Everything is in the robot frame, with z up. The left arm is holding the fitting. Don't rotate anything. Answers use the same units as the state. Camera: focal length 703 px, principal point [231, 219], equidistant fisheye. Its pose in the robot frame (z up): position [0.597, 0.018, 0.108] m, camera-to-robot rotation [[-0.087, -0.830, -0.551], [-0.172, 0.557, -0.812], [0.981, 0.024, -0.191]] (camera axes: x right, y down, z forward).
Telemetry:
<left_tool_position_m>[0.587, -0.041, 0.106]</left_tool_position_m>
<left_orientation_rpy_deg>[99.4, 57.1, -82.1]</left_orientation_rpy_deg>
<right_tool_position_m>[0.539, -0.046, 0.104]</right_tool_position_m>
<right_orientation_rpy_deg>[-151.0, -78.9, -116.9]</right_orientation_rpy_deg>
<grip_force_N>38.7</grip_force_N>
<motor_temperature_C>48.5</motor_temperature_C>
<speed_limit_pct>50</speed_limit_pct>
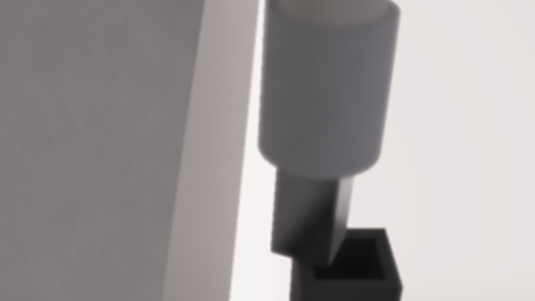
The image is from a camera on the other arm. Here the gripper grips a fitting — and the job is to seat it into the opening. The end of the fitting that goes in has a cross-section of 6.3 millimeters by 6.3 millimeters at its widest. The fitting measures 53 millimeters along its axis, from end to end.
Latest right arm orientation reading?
[-151.0, -78.9, -116.9]
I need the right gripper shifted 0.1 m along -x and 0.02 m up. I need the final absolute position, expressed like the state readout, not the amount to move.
[0.439, -0.046, 0.124]
